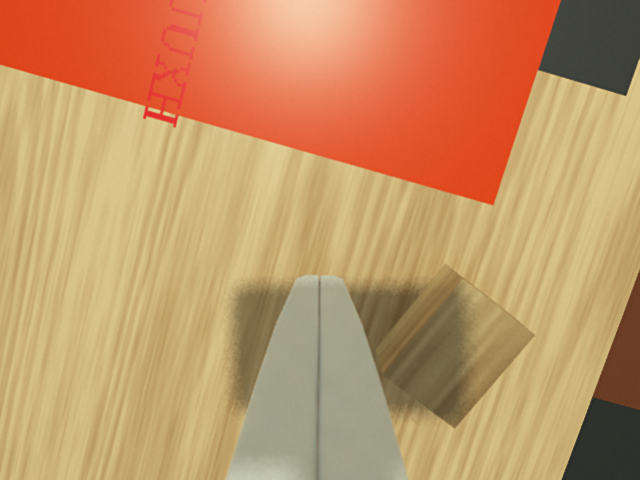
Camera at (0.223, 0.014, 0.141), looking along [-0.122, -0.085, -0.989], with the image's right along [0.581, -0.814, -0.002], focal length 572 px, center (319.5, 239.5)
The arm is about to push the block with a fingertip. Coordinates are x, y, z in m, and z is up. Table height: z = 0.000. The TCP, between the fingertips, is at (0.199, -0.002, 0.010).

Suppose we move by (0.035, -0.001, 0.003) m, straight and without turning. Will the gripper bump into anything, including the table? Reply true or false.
false

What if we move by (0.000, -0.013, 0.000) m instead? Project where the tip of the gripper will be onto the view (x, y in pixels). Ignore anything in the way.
(364, 312)

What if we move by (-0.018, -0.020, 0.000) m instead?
(343, 386)

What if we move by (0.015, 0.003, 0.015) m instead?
(349, 229)

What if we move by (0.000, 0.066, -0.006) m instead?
(92, 117)
